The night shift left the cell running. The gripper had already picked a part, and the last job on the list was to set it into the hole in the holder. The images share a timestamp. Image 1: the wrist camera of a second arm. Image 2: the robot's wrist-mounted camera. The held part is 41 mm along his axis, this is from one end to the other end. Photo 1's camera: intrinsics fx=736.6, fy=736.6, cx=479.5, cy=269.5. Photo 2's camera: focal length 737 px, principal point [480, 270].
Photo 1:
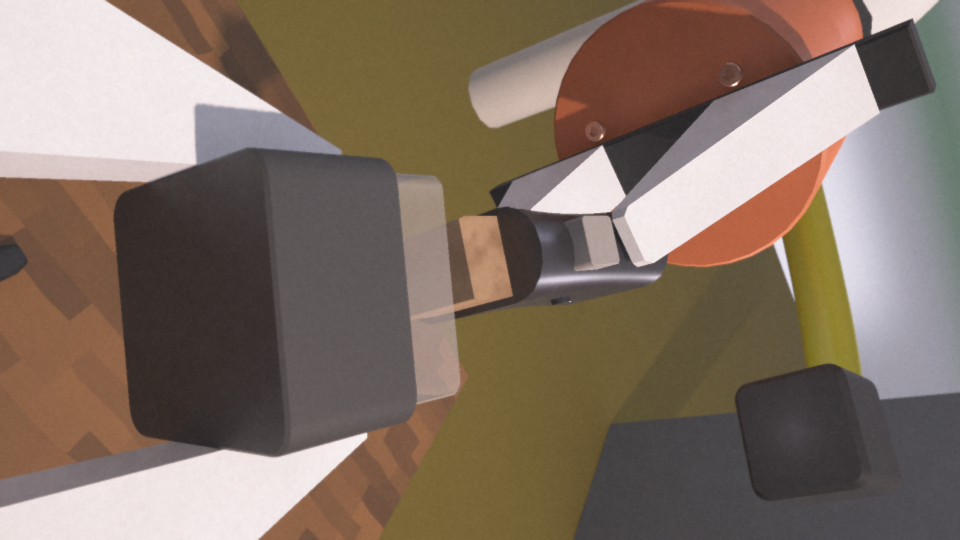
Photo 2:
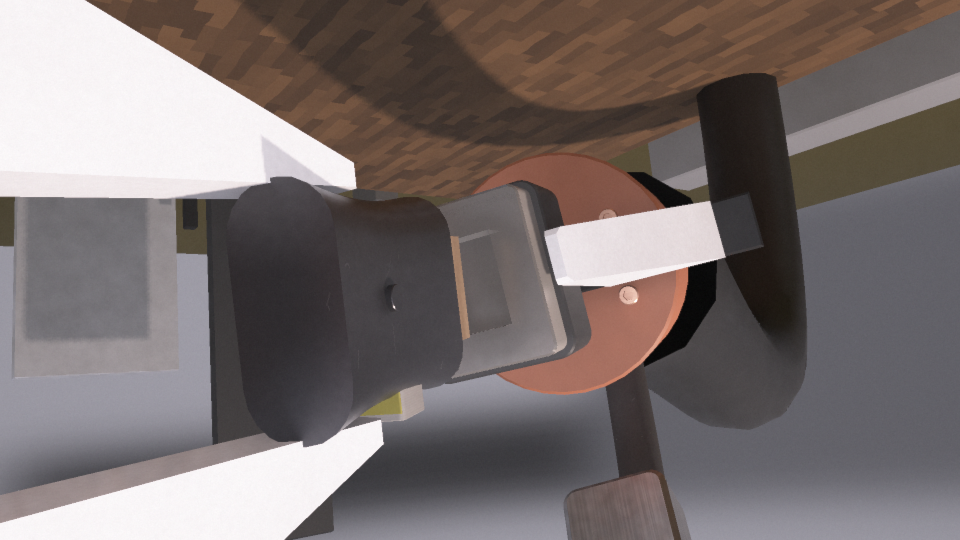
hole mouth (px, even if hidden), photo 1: [369, 291]
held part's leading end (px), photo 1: [428, 271]
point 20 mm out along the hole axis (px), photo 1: [475, 282]
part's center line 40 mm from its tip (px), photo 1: [594, 259]
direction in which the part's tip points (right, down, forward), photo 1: [-0.68, 0.05, -0.73]
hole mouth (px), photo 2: [467, 285]
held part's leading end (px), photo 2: [432, 290]
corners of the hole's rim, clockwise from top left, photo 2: [425, 248], [488, 229], [512, 324], [447, 340]
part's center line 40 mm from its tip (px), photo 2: [291, 311]
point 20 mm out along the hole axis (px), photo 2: [421, 289]
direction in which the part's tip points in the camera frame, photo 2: [0.32, -0.03, 0.95]
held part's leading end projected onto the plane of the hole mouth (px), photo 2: [456, 288]
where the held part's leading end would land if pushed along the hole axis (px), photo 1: [367, 275]

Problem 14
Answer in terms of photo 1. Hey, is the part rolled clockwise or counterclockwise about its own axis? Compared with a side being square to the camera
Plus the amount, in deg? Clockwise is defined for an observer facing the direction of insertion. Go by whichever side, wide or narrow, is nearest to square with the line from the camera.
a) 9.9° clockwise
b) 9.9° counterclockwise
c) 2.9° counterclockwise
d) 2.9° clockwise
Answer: a

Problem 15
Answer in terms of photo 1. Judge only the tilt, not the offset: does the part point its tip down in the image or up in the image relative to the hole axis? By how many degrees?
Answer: 0.0°

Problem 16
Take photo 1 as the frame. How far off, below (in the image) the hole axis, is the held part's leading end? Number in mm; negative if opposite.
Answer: -2

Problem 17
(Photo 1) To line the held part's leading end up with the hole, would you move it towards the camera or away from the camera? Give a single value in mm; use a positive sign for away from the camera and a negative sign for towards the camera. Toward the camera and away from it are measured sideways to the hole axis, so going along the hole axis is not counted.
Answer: 0

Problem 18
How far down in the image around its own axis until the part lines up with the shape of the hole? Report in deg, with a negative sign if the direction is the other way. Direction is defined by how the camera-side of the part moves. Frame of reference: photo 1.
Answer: 8.2

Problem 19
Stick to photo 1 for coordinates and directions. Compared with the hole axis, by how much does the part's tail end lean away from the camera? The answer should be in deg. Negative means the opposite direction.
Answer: -1.3

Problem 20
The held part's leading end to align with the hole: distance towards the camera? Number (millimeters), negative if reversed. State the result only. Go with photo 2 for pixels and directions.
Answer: 2

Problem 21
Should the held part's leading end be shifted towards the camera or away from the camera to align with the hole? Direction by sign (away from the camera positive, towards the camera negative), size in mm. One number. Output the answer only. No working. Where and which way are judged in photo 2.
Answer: -2
